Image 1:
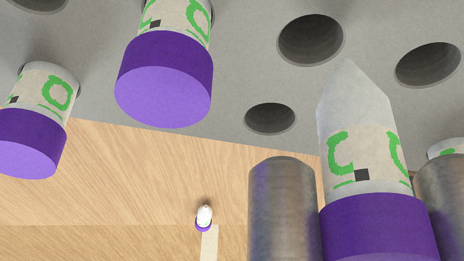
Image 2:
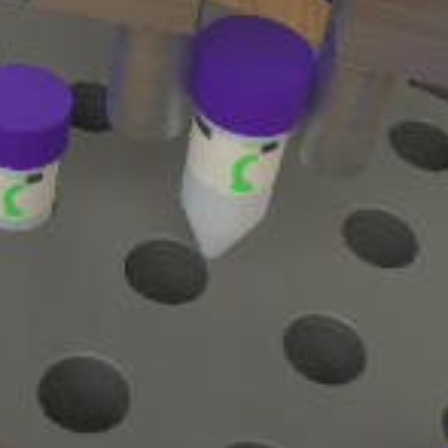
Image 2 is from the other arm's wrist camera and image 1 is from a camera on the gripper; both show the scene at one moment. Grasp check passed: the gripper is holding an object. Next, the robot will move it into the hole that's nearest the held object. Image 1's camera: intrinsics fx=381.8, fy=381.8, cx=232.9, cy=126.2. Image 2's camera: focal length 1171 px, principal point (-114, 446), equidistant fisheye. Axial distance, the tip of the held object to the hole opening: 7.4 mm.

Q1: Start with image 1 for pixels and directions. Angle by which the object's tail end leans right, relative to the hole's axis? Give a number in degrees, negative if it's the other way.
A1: -1
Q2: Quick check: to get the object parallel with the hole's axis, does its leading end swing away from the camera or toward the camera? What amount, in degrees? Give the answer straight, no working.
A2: Away, 1°
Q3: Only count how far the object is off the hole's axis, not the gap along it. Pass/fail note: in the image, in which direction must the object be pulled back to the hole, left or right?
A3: Left
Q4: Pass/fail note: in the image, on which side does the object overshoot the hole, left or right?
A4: Right
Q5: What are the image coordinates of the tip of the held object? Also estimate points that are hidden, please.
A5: (343, 63)
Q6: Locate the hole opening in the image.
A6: (310, 42)
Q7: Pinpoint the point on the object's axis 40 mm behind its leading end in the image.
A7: (375, 243)
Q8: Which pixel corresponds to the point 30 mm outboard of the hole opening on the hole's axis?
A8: (325, 150)
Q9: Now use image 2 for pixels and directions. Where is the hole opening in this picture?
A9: (167, 269)
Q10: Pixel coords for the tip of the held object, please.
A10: (211, 249)
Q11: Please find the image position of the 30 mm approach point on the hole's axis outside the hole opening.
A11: (194, 145)
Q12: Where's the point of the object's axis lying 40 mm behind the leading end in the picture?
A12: (252, 72)
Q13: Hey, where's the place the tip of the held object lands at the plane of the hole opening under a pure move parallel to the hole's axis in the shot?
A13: (203, 277)
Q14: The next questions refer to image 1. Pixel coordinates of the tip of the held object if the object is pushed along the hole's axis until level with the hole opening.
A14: (339, 41)
